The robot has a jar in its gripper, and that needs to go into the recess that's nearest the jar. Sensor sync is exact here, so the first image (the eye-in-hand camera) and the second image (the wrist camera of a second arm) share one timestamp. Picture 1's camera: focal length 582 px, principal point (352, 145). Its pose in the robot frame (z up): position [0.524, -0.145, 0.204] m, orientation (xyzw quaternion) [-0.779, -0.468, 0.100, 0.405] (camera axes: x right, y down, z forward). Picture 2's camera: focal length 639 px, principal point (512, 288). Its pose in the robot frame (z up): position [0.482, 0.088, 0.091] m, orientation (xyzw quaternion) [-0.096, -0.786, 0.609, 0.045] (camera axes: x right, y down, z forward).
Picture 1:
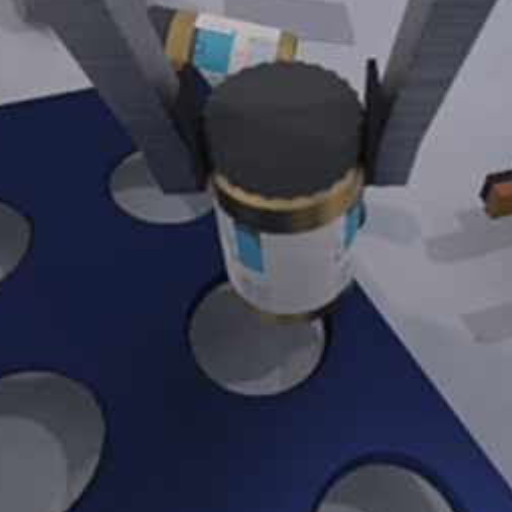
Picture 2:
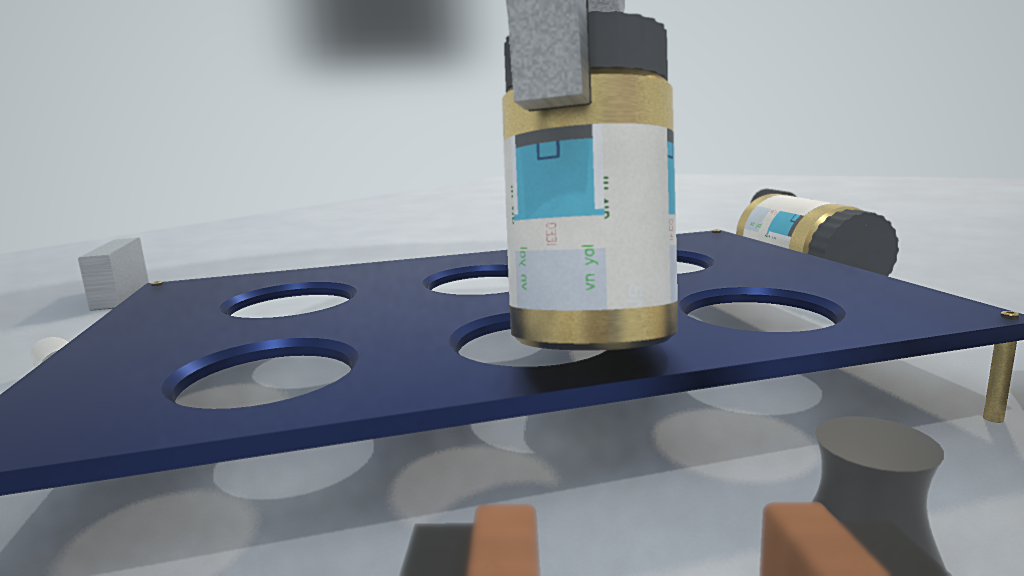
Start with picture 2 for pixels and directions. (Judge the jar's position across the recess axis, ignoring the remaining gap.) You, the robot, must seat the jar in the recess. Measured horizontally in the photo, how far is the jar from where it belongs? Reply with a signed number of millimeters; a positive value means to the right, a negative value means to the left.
+16.4 mm
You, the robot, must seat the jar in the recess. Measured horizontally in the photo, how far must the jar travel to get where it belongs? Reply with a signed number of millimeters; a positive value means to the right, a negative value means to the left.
-16.4 mm
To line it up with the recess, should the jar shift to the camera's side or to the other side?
the other side
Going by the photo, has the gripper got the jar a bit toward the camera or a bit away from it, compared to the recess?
A bit toward the camera, 14.3 mm.
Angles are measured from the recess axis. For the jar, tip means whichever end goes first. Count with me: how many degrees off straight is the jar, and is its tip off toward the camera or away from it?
11 degrees, toward the camera.
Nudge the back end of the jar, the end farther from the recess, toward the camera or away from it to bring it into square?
Toward the camera
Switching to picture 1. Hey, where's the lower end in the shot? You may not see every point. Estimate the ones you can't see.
(292, 270)
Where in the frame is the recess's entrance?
(260, 325)
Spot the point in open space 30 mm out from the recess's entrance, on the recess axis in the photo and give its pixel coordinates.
(272, 271)
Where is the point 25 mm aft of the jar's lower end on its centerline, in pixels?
(290, 228)
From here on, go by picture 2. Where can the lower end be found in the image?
(593, 337)
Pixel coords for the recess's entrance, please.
(533, 335)
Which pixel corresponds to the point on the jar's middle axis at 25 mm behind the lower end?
(590, 242)
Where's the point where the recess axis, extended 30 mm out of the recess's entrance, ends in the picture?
(529, 231)
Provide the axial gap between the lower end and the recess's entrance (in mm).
3.8
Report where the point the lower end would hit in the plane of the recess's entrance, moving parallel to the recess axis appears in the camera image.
(593, 351)
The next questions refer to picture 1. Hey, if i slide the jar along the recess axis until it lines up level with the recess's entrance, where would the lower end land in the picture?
(290, 277)
